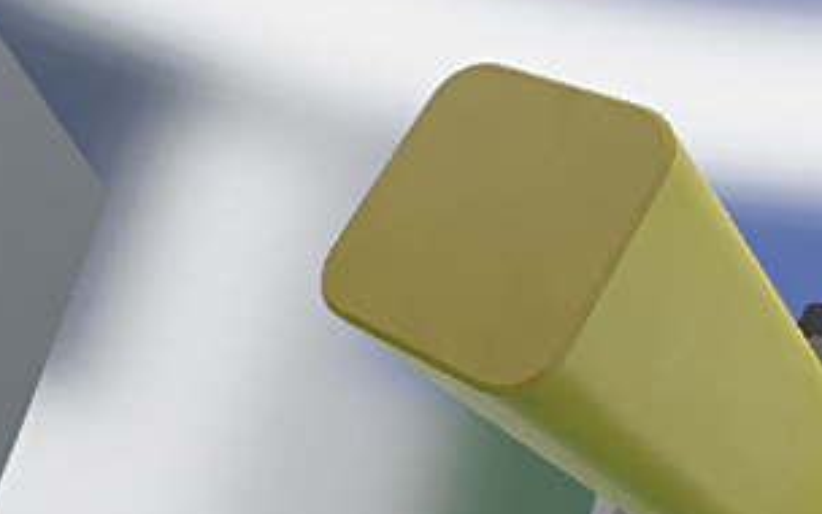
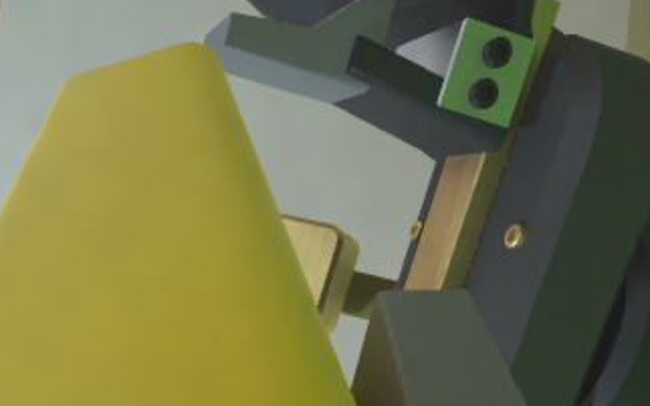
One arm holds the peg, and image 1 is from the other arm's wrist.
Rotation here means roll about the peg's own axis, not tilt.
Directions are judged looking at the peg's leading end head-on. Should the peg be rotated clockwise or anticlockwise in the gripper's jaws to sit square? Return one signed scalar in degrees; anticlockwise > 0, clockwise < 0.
14

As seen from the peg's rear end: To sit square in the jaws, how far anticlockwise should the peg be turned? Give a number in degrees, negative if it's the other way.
-14

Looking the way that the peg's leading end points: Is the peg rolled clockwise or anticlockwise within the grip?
anticlockwise

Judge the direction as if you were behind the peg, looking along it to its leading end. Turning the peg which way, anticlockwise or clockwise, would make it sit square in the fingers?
clockwise
